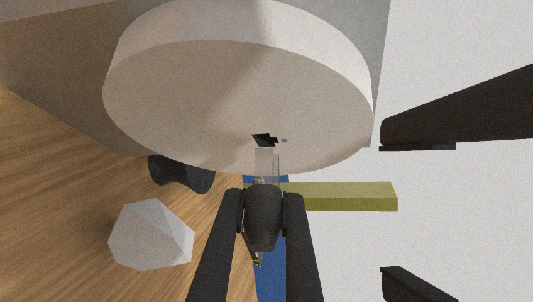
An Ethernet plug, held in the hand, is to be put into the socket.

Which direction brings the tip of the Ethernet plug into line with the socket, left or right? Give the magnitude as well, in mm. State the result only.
left, 0.5 mm
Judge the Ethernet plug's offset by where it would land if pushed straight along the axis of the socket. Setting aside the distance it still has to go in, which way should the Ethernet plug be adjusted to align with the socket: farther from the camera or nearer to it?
Farther
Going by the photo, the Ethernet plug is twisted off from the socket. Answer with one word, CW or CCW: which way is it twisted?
CW
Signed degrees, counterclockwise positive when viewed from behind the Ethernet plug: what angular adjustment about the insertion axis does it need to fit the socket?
+16
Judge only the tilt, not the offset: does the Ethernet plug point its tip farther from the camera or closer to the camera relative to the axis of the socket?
farther
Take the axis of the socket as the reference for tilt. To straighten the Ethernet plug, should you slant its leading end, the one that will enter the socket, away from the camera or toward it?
toward
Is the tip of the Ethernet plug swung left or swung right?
It's swung left.
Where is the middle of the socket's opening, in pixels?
(263, 140)
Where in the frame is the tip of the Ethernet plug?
(263, 156)
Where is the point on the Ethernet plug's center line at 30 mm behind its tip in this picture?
(262, 235)
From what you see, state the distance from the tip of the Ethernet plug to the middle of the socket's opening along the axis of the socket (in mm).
10.6 mm
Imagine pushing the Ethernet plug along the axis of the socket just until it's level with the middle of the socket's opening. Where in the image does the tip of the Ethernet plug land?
(265, 131)
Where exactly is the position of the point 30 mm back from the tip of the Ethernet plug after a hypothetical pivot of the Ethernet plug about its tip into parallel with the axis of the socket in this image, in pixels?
(257, 238)
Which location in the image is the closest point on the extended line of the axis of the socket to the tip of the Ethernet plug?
(262, 164)
